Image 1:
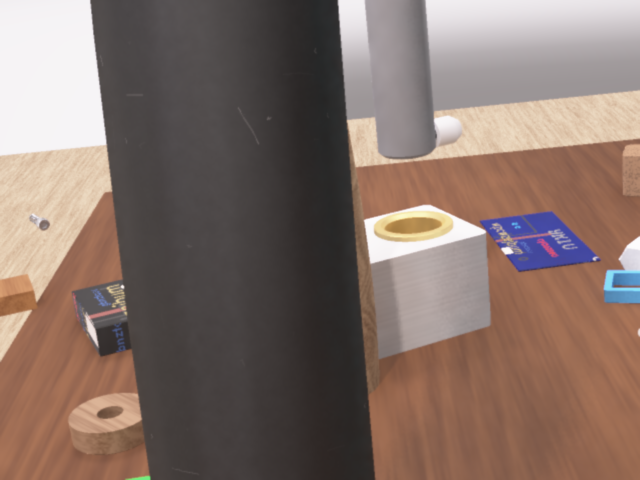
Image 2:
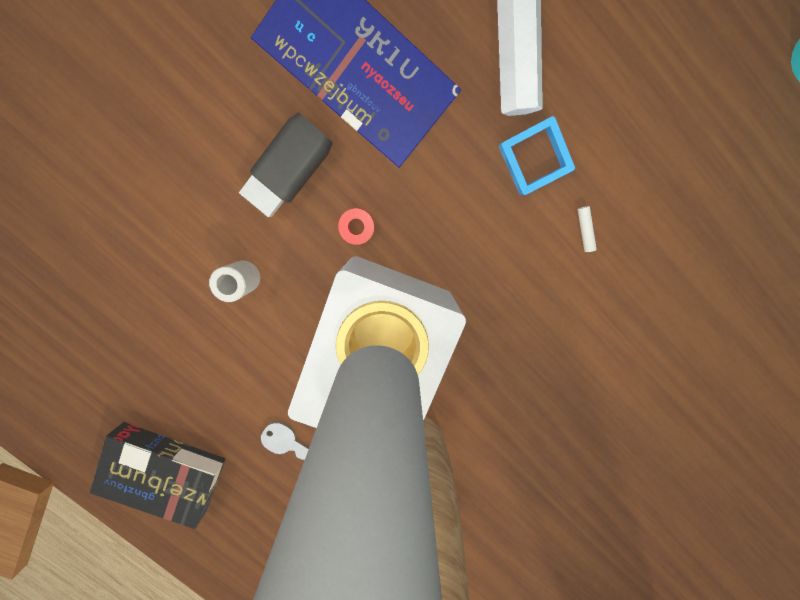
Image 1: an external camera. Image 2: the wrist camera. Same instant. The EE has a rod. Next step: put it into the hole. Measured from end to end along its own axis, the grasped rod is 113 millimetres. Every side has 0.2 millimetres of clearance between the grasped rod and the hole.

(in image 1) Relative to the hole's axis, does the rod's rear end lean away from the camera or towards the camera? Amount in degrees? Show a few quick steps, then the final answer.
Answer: If it were straight, the rod would be seen about 75° from end-on
It's seen about 75° from end-on
Its rear end leans 75 - 75 = 0°
=> 0 degrees
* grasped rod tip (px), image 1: (407, 152)
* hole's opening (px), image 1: (413, 222)
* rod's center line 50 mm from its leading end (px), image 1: (399, 56)
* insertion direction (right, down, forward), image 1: [0.10, 0.94, 0.33]
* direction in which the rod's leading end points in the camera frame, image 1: [0.10, 0.94, 0.33]
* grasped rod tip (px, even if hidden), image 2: (377, 382)
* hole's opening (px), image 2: (382, 347)
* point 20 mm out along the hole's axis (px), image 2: (380, 364)
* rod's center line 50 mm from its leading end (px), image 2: (367, 466)
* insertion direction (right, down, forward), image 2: [0.00, -0.23, 0.97]
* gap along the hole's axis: 38.5 mm
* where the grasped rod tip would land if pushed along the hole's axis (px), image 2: (382, 347)
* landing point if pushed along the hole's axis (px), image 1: (412, 222)
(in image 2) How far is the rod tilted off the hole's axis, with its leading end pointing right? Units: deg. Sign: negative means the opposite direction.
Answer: 0
